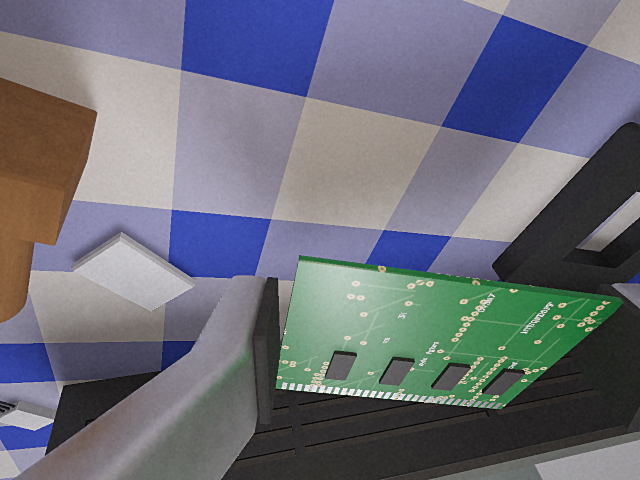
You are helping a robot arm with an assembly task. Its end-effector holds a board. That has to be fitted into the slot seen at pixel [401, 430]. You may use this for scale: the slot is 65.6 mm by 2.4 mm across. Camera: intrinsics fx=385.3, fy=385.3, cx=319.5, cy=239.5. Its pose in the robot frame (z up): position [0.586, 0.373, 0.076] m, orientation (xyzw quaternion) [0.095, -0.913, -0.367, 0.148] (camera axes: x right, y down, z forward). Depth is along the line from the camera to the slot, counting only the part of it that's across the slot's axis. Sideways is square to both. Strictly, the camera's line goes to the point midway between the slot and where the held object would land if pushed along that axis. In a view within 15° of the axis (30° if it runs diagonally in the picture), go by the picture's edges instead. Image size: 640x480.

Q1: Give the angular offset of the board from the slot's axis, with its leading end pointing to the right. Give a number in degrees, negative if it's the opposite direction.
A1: -4

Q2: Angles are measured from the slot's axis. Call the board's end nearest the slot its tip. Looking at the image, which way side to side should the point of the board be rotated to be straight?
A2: Right

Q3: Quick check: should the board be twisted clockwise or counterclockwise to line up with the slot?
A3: counterclockwise

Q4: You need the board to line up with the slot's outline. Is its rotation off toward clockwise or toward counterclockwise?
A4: It's off toward clockwise.

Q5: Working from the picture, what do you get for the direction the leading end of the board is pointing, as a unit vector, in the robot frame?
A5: [-0.11, 0.99, 0.00]

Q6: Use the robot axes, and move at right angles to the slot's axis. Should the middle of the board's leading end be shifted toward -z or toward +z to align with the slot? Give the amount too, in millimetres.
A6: 0.2 mm +z

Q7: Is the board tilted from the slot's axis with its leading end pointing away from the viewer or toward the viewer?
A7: Toward

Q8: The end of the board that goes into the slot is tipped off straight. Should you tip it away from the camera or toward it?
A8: away

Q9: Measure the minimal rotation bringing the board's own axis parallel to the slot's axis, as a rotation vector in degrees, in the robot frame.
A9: [0, 0, 6]

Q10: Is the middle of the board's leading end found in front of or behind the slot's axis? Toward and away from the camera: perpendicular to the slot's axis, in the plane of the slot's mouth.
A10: In front

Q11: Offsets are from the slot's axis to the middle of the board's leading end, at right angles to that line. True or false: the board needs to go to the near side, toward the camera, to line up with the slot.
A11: False
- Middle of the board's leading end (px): (390, 396)
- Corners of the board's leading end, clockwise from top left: (277, 383), (494, 403), (496, 409), (277, 389)
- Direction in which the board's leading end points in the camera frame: [-0.18, 0.72, 0.68]

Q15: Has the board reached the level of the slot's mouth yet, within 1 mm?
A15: No
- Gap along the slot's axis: 30.7 mm
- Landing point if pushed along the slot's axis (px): (372, 435)
